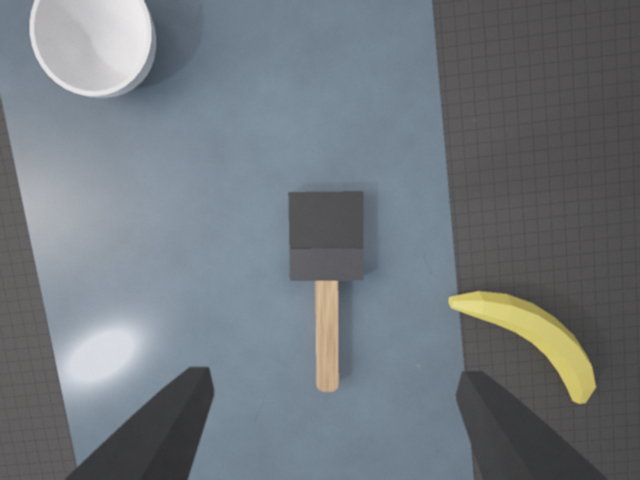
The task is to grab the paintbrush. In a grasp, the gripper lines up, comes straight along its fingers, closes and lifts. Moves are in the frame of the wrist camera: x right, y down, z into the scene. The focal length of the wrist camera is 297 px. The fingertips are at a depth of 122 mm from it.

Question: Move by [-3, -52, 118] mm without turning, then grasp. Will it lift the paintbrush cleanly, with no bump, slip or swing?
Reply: Yes.
